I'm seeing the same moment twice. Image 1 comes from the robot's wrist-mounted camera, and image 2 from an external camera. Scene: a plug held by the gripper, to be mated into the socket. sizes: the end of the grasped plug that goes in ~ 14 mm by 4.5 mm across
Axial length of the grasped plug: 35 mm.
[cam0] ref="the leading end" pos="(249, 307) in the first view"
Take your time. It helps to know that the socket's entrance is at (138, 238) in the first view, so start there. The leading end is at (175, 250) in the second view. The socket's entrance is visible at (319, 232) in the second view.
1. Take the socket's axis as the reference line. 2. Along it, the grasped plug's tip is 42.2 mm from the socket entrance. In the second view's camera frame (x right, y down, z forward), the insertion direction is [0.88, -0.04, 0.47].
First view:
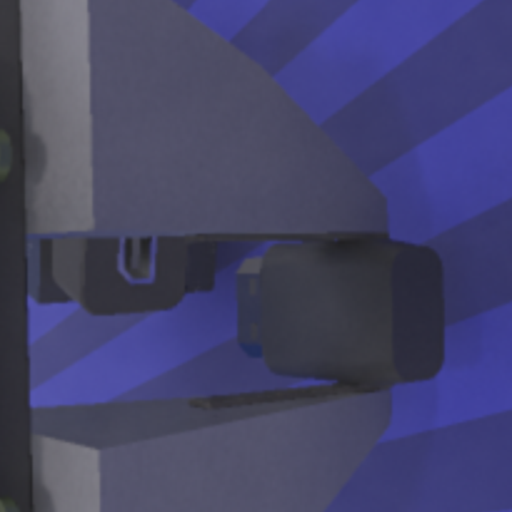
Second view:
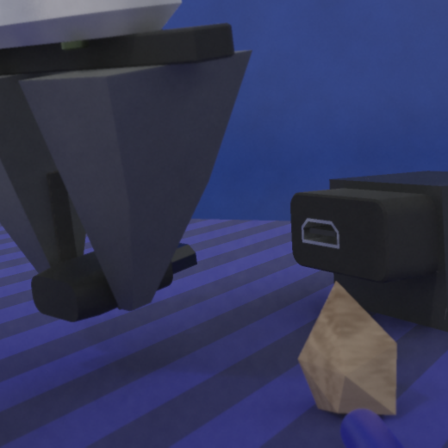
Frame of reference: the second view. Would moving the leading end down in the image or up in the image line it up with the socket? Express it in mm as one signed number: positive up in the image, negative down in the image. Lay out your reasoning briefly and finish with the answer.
Leading end at (175, 250), socket at (319, 232)
Gap along the axis ≈ 42.2 mm
Pushed straight in, it lands at (322, 232)
Its miss has a component of 0.8 px down in the image
Scale that way ≈ 3.93 px/mm
Offset = 0.8 / 3.93 = 0.2 mm
Answer: 0.2
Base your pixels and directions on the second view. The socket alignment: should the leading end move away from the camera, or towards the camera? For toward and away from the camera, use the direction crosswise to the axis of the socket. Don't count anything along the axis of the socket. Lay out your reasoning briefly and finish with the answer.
The second view: leading end at (175, 250), socket at (319, 232)
The first view: leading end at (249, 307), socket at (138, 238)
Let g be the gap along the axis, d the offset away from the second view's camera, and s the offset downward in the second view
s ≈ 0.2 mm
In the second view it looks 33.6 mm out along the axis: 0.82 g + 0.58 d = 33.6
In the first view it looks -1.1 mm across the axis (down is positive): 0.71 d - 0.7 s = -1.1
Solving: g = 41.9 mm, d = -1.4 mm
Answer: away
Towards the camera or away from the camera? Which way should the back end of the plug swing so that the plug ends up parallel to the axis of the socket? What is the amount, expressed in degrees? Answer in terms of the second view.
away, 15°
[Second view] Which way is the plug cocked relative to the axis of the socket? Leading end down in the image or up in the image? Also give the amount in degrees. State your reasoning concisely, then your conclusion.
Leading end at (175, 250)
30 mm back along its center line: (72, 291)
If it were straight, that would be at (52, 266)
The difference has a component of 26.9 px down in the image
At about 4.76 px/mm, that's 26.9 / 4.76 = 5.7 mm
Its back end leans asin(5.7 / 30) = 11° that way, so its leading end points up in the image
Answer: up, 11°
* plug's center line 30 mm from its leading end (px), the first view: (391, 312)
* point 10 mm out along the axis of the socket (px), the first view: (160, 254)
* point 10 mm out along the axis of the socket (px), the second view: (287, 236)
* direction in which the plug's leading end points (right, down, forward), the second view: [0.70, -0.17, 0.69]
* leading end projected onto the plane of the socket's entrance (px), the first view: (138, 231)
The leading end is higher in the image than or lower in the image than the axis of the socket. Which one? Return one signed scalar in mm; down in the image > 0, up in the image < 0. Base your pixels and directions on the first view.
-1.3
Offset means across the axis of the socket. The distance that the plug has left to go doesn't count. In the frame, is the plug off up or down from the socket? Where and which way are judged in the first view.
up
